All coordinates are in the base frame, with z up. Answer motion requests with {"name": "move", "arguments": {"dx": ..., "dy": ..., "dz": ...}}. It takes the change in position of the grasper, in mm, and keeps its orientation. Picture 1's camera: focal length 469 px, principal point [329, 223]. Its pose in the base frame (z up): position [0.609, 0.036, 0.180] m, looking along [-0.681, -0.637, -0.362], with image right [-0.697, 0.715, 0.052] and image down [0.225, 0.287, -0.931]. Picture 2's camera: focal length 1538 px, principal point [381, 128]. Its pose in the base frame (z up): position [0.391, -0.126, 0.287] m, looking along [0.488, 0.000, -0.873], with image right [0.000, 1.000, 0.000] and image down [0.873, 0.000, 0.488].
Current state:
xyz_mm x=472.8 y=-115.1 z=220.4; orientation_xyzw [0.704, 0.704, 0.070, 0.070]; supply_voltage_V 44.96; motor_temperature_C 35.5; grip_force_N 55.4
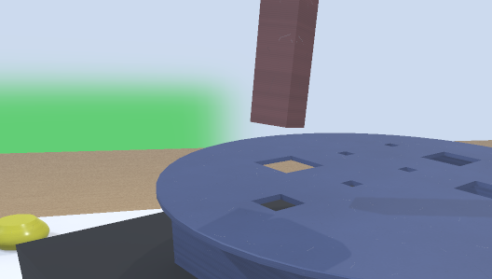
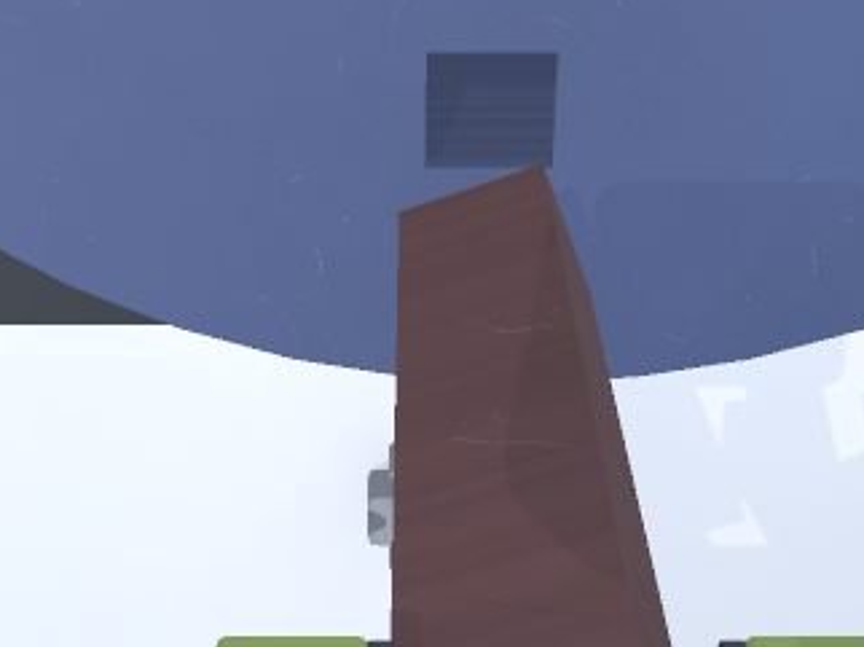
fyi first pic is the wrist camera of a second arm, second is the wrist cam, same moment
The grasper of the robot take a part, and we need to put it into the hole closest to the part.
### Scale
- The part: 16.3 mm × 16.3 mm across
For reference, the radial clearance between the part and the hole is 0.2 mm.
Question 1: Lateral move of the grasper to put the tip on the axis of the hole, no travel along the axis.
{"name": "move", "arguments": {"dx": 0.5, "dy": 1.5, "dz": 0.0}}
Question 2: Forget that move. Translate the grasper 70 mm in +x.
{"name": "move", "arguments": {"dx": 70.0, "dy": 0.0, "dz": 0.0}}
